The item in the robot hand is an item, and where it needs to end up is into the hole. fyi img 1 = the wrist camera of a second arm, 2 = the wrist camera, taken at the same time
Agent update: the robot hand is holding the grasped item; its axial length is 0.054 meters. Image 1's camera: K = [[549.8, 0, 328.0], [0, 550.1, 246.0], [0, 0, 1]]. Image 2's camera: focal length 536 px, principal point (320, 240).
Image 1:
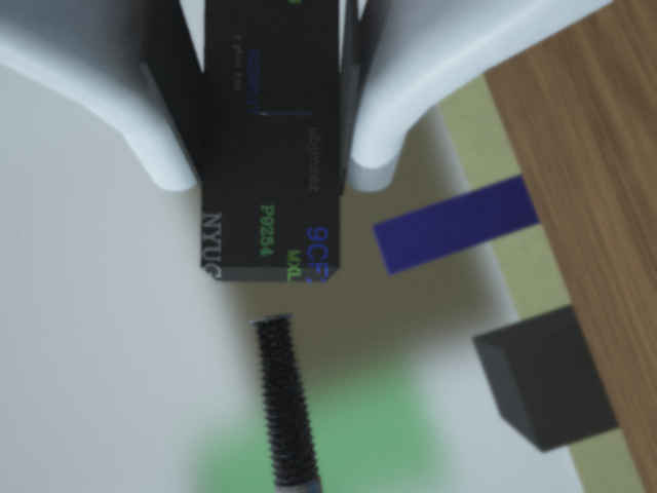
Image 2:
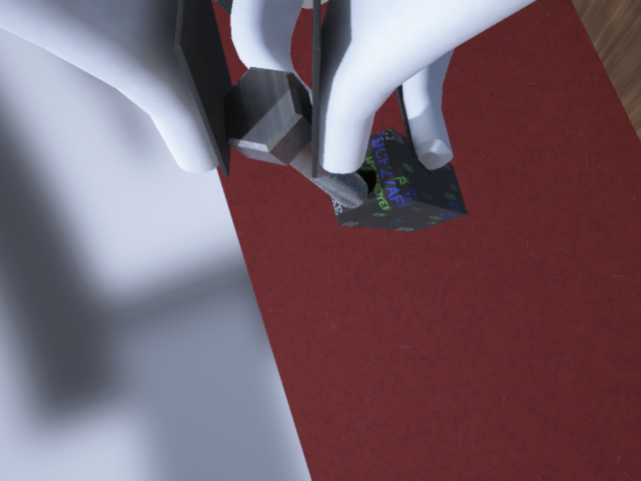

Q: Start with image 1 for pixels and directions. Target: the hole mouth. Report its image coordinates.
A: (274, 281)
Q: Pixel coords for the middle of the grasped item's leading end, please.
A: (271, 317)
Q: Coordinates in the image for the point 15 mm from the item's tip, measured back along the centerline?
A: (285, 405)
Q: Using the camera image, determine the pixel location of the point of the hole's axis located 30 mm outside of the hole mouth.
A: (273, 466)
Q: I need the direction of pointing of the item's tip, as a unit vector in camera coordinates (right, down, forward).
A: [-0.17, -0.97, 0.15]
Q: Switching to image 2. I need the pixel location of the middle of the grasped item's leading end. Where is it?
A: (352, 192)
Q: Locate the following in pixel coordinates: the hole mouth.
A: (361, 179)
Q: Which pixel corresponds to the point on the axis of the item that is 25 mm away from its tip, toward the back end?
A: (319, 162)
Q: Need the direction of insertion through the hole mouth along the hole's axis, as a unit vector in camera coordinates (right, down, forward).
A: [0.45, 0.01, 0.89]
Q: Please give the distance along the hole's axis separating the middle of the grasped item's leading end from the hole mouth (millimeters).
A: 6.0
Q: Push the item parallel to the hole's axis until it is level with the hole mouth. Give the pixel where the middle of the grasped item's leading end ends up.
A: (362, 194)
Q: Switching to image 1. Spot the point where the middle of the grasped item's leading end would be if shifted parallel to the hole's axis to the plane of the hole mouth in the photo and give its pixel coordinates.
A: (271, 281)
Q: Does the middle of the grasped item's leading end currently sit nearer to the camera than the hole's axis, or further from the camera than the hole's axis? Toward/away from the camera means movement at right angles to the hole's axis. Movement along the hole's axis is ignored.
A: Further
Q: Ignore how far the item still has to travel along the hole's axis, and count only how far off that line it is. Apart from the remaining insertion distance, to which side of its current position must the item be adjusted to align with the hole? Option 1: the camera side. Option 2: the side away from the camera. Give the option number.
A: 1
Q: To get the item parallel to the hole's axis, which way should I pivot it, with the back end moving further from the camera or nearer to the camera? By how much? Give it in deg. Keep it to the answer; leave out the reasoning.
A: 6° further
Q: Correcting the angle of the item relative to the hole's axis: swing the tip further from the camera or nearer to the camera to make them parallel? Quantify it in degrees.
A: 6° nearer
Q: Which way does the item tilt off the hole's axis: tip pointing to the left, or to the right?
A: Left
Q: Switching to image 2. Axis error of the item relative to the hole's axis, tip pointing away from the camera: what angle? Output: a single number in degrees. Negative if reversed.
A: 5
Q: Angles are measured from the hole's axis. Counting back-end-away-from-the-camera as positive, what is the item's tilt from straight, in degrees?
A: -5 degrees
